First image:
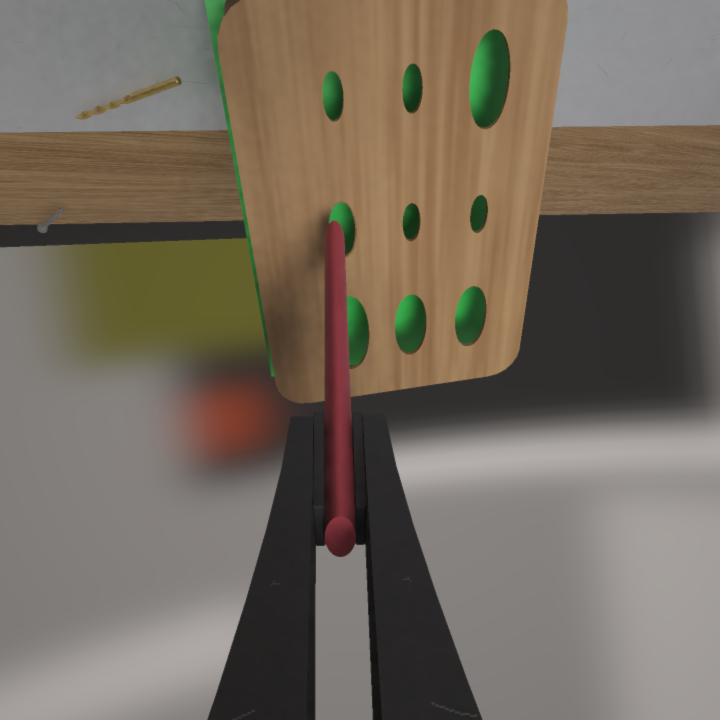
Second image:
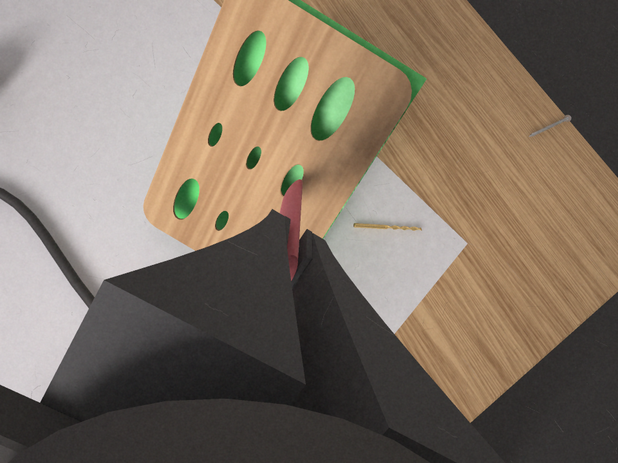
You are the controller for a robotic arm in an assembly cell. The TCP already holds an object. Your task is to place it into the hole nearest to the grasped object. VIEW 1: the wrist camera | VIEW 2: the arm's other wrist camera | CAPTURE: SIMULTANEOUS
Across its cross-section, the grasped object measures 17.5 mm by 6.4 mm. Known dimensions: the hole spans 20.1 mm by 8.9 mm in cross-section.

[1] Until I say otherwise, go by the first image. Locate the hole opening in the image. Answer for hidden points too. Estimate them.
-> (342,231)
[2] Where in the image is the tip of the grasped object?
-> (334,243)
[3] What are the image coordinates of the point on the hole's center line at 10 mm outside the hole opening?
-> (347,244)
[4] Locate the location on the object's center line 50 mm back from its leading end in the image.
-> (336,358)
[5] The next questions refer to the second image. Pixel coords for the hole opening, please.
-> (291,181)
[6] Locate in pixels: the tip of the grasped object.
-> (292,194)
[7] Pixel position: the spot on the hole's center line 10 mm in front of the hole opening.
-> (287,186)
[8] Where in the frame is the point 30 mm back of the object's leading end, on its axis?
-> (289,210)
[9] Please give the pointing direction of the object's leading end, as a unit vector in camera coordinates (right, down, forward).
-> [0.00, -0.33, 0.94]
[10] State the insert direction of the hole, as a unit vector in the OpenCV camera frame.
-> [0.19, -0.38, 0.91]
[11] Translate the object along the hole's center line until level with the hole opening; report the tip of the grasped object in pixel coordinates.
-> (296,187)
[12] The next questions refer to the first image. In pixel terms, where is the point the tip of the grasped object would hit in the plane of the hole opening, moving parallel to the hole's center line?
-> (329,228)
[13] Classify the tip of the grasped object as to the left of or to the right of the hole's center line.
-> Left
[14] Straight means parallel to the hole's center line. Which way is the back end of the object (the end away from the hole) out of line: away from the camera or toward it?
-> Away from the camera
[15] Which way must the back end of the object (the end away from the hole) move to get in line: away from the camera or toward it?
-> Toward it
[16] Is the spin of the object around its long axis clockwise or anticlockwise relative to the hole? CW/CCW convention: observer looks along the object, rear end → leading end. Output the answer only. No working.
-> Clockwise
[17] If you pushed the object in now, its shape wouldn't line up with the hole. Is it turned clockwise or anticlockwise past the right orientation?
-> It's turned clockwise past it.
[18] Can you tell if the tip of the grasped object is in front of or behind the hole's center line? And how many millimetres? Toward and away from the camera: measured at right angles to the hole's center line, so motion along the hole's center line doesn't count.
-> In front, 2.4 mm
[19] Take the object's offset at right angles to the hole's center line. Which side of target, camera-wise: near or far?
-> Near.
